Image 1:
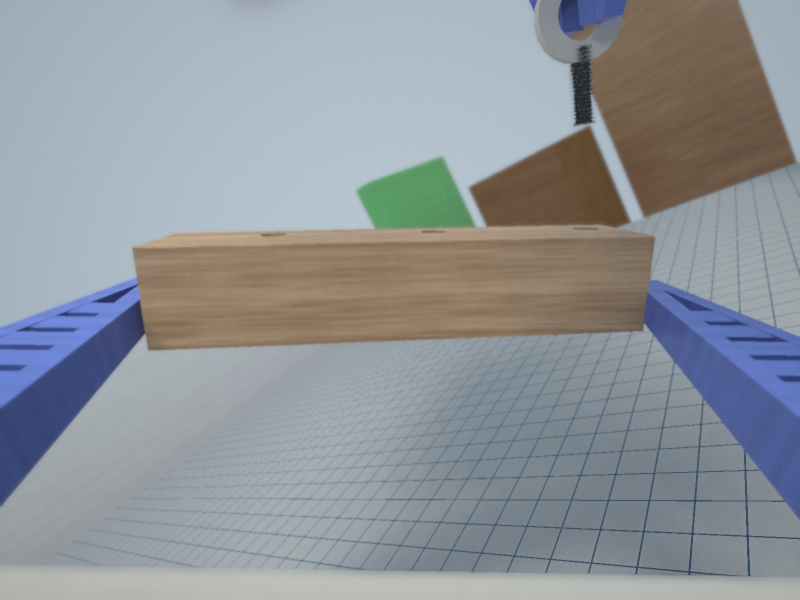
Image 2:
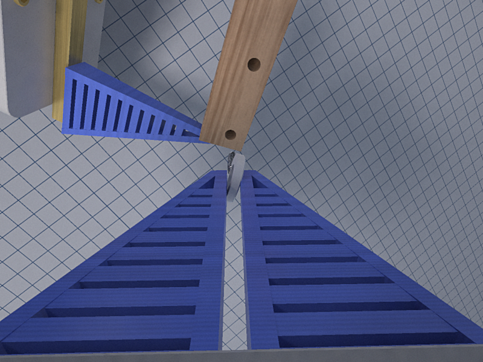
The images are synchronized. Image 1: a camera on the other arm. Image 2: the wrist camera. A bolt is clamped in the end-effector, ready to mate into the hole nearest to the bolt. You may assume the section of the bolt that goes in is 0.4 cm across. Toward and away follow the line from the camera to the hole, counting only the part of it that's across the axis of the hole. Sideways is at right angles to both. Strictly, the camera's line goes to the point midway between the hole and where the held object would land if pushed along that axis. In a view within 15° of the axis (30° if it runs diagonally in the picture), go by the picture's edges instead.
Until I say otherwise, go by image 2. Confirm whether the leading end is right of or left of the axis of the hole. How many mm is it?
right, 1.3 mm
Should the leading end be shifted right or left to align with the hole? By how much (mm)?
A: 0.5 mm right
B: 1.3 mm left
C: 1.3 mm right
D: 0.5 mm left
B
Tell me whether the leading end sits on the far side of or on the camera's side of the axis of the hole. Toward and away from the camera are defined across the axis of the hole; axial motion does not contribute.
camera's side
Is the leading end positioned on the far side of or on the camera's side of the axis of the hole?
camera's side
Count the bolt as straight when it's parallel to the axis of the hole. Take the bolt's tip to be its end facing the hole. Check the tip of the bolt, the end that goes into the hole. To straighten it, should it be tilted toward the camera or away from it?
Toward the camera
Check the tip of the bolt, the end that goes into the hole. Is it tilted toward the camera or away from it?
Away from it
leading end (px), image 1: (584, 124)
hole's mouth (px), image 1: (585, 228)
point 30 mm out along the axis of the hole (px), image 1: (602, 45)
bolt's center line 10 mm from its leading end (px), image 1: (580, 61)
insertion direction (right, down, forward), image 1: [0.01, 0.97, 0.26]
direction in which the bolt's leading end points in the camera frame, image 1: [0.18, 0.93, 0.31]
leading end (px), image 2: (233, 156)
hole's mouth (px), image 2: (230, 134)
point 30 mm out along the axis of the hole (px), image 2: (229, 180)
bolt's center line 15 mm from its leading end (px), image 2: (234, 175)
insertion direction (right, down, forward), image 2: [-0.02, -0.60, 0.80]
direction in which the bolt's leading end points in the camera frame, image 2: [-0.03, -0.44, 0.90]
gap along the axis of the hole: 17.8 mm
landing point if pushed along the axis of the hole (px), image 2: (233, 132)
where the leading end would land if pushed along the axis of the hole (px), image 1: (575, 228)
